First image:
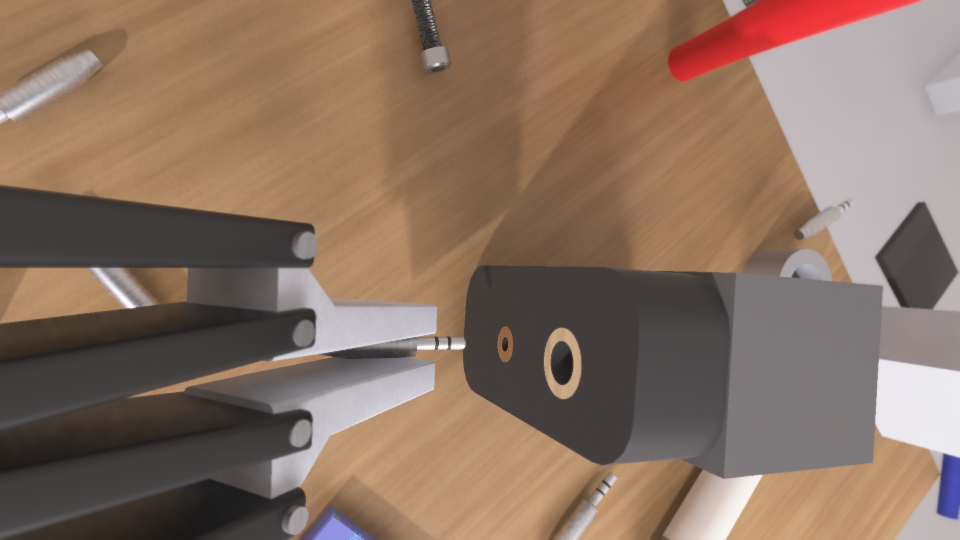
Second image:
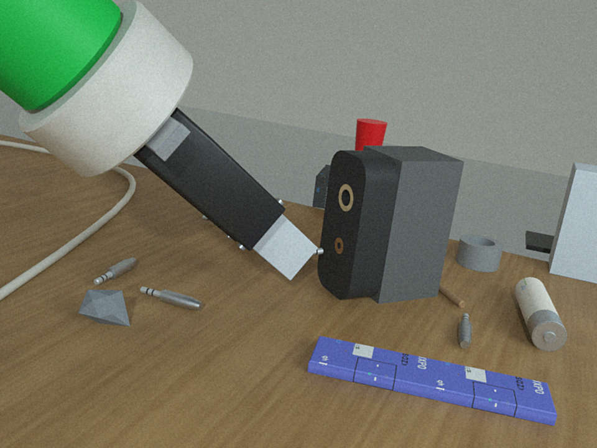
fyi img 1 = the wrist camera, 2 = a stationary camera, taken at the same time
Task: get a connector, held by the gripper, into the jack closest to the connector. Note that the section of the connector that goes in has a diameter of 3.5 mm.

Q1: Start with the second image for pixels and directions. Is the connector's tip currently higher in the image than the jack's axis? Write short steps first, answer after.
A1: Tip at [322, 250], jack at [339, 245]
Gap along the axis ≈ 11.1 mm
Pushed straight in, it lands at [338, 249]
Its miss has a component of 3.8 px toward the bottom of the picture
Scale that way ≈ 1.69 px/mm
Offset = 3.8 / 1.69 = 2.2 mm
So: no
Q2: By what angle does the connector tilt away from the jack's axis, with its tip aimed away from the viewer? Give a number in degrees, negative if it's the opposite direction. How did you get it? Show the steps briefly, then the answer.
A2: If it were straight, the connector would be seen about 60° from end-on
It's seen about 59° from end-on
Its tail end leans 60 - 59 = 1° toward the viewer, so its tip points away from the viewer
So: +1
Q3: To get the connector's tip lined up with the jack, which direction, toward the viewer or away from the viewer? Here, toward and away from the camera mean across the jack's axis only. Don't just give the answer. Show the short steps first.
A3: The second image: tip at [322, 250], jack at [339, 245]
The first image: tip at [464, 342], jack at [505, 344]
Let g be the gap along the axis, d the offset away from the second image's camera, and s the offset downward in the second image
s ≈ 2.3 mm
In the second image it looks 9.9 mm out along the axis: 0.86 g + 0.52 d = 9.9
In the first image it looks -0.3 mm across the axis (down is positive): -0.96 d + 0.27 s = -0.3
Solving: g = 10.9 mm, d = 1.0 mm
So: toward
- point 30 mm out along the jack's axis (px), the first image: [398, 342]
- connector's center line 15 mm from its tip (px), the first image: [410, 343]
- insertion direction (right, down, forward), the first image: [0.92, 0.07, 0.38]
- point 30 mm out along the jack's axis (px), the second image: [294, 248]
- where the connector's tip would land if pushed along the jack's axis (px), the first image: [501, 343]
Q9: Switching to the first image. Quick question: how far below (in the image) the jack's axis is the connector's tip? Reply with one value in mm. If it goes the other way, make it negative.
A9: -0.3
